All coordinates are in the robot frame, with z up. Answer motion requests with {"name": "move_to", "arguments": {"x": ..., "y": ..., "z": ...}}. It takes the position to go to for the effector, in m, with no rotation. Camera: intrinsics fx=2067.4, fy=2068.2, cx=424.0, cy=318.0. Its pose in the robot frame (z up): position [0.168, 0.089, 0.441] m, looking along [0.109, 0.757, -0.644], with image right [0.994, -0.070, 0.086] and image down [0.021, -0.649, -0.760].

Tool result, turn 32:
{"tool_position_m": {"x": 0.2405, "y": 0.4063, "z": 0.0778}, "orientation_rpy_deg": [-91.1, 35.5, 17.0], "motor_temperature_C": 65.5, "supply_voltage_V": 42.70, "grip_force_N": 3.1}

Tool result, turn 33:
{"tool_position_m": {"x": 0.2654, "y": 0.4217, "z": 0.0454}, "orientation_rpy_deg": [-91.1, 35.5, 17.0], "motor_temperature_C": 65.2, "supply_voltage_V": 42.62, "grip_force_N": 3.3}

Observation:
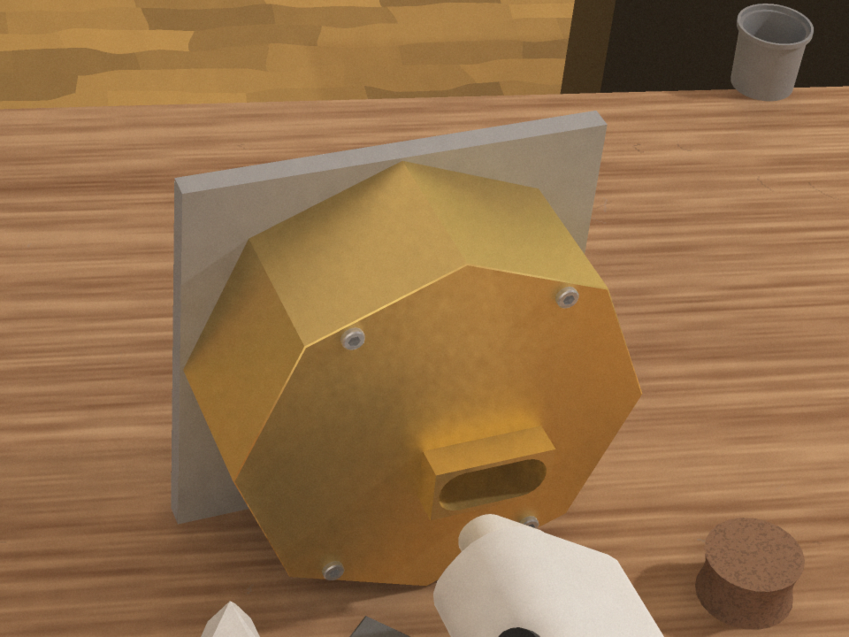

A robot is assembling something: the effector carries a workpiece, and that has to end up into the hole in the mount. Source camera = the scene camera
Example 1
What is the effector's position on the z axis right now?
0.0454 m

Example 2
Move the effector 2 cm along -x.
{"name": "move_to", "arguments": {"x": 0.2454, "y": 0.4217, "z": 0.0454}}

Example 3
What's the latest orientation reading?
[-91.1, 35.5, 17.0]

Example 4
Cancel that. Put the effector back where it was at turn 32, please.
{"name": "move_to", "arguments": {"x": 0.2405, "y": 0.4063, "z": 0.0778}}
